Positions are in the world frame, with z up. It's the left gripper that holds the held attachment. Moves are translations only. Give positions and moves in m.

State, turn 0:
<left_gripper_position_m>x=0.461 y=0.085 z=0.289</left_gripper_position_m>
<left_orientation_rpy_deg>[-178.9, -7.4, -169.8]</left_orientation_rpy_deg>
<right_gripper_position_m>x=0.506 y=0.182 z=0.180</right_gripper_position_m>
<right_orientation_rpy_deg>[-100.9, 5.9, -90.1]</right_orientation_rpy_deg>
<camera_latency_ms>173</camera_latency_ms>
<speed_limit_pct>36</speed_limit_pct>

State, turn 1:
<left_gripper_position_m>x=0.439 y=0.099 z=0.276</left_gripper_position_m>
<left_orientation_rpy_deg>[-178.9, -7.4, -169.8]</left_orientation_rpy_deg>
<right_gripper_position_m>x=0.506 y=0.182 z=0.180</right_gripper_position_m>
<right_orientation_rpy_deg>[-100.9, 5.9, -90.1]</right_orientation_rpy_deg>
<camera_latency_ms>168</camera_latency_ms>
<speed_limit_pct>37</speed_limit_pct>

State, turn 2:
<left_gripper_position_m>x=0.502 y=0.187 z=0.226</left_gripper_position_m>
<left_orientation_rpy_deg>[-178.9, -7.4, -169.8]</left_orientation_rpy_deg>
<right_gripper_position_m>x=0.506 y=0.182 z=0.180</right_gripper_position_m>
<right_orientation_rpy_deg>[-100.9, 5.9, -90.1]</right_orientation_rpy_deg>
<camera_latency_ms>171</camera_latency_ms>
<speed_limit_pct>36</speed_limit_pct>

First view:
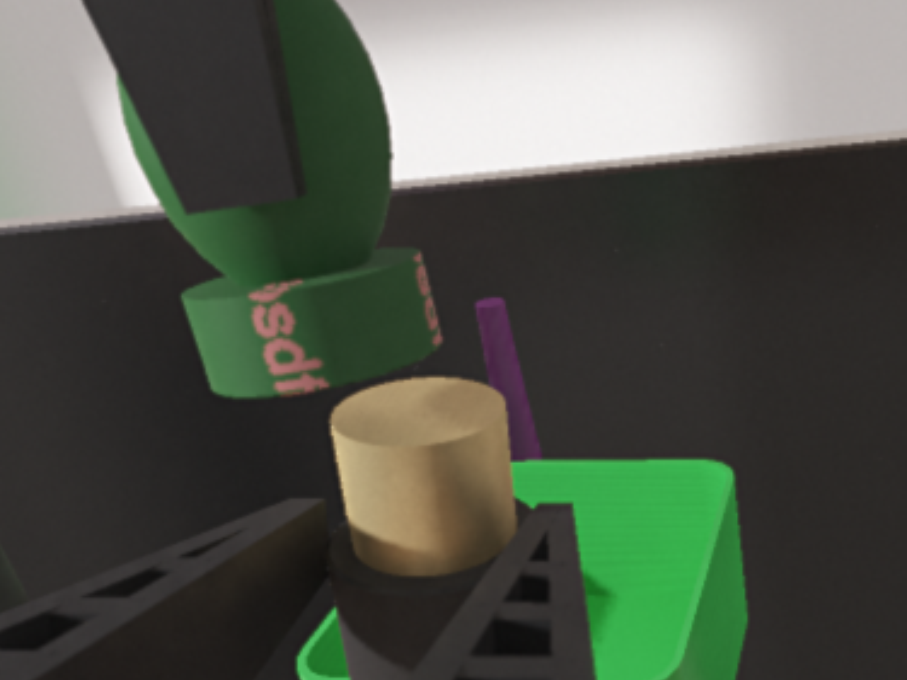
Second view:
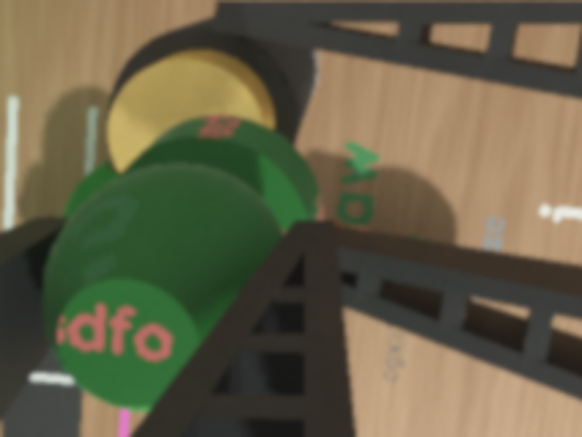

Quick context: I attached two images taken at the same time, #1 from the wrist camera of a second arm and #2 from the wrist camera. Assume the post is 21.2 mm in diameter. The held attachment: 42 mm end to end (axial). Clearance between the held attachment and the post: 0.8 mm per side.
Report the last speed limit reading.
36%
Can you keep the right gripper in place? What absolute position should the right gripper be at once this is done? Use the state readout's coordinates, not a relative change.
x=0.506 y=0.182 z=0.180
